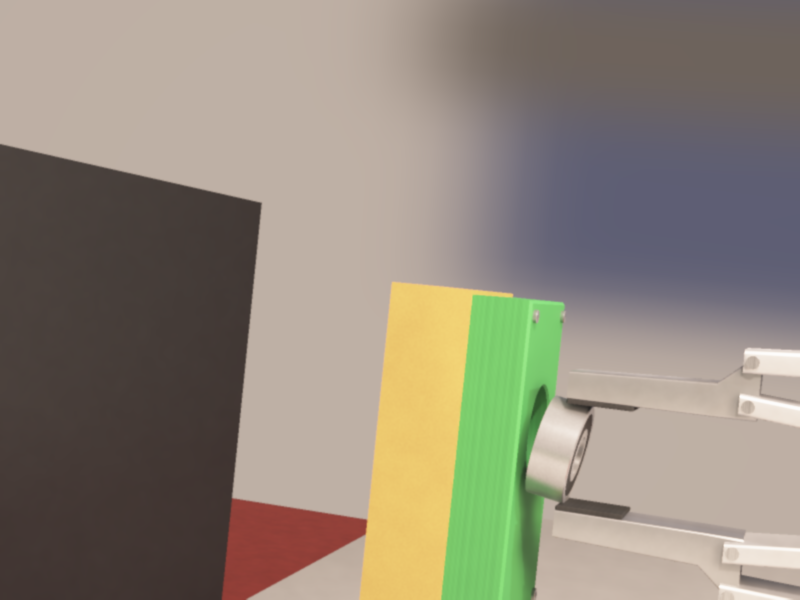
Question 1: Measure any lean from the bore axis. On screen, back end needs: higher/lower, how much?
Higher, 10°
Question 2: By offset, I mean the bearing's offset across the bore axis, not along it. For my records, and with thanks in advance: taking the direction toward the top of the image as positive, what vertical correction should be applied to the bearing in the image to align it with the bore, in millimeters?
+2.8 mm
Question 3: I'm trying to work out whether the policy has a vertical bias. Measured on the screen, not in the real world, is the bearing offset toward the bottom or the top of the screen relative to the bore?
Bottom
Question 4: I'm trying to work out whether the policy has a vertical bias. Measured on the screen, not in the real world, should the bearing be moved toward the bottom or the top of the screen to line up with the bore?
Top
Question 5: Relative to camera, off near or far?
Near
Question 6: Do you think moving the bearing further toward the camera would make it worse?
Yes
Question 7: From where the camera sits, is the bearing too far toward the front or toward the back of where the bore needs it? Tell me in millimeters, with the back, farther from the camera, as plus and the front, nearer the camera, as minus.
-17.3 mm
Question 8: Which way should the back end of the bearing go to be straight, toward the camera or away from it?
Toward the camera, by 2°.
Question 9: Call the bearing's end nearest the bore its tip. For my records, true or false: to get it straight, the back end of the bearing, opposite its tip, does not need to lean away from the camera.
True
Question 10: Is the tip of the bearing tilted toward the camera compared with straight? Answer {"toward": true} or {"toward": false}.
{"toward": true}
